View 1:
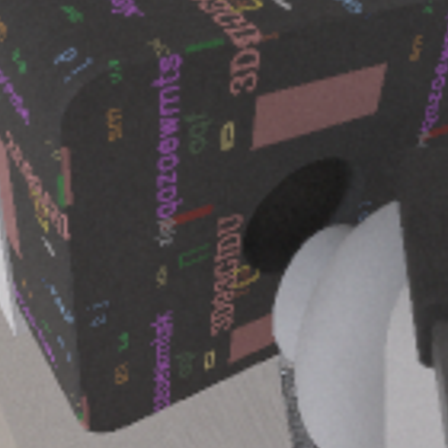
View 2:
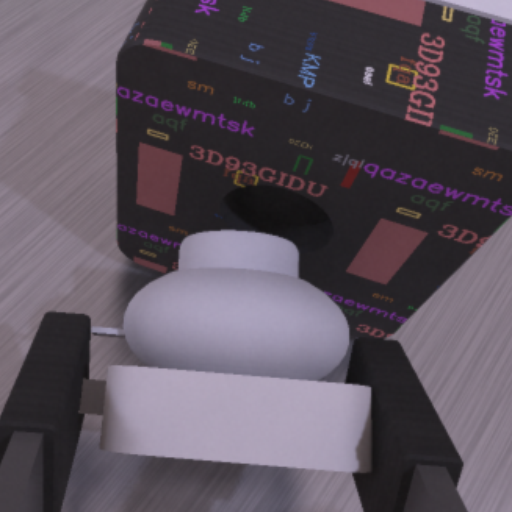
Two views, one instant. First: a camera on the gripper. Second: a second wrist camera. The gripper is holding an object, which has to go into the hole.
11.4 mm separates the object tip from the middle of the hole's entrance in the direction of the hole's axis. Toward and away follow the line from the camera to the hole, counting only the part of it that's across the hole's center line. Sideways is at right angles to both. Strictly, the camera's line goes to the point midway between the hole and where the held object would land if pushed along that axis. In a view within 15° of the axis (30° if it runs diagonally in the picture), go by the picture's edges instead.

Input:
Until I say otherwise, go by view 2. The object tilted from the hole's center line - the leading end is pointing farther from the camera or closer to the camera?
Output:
closer

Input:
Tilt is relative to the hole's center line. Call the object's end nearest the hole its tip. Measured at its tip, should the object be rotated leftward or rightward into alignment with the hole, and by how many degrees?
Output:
Rightward, 14°

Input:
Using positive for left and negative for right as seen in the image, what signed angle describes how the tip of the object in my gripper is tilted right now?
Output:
14°

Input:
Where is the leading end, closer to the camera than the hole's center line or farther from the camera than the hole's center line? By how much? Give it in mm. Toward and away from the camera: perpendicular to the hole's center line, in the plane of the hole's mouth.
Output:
4.3 mm closer

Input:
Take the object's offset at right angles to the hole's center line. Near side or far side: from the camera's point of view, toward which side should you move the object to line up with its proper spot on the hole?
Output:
Far side
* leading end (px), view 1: [319, 291]
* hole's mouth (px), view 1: [306, 217]
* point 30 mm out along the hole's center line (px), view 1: [413, 333]
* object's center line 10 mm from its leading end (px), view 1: [366, 312]
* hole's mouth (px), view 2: [275, 221]
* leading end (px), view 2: [239, 245]
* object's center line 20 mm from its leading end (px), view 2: [233, 340]
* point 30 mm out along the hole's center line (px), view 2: [240, 340]
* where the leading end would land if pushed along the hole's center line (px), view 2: [252, 203]
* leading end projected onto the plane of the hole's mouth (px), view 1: [283, 249]
